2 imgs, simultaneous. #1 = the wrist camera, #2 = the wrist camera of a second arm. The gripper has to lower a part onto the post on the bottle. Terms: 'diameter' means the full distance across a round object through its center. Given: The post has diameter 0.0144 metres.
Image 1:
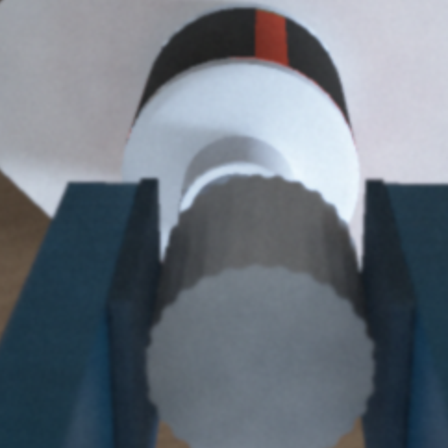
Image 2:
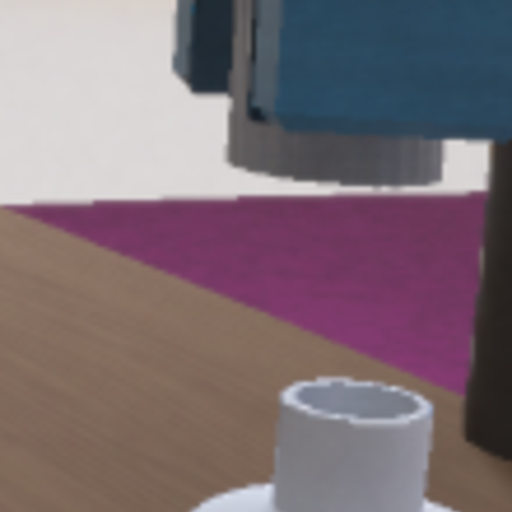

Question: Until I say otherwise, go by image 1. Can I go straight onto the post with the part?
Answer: Not yet. Shift the part 2.6 mm left and 3.4 mm to the far side. Then slide it straight on.
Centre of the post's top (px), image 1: (237, 220)
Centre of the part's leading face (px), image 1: (260, 265)
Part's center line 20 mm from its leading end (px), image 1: (259, 357)
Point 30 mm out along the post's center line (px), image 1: (231, 334)
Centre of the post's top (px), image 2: (357, 400)
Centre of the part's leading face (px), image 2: (333, 169)
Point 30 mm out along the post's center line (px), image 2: (386, 75)
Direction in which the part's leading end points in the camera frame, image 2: [-0.05, 0.95, 0.32]
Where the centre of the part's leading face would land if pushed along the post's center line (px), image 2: (314, 391)
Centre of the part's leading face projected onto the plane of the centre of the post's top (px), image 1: (261, 194)
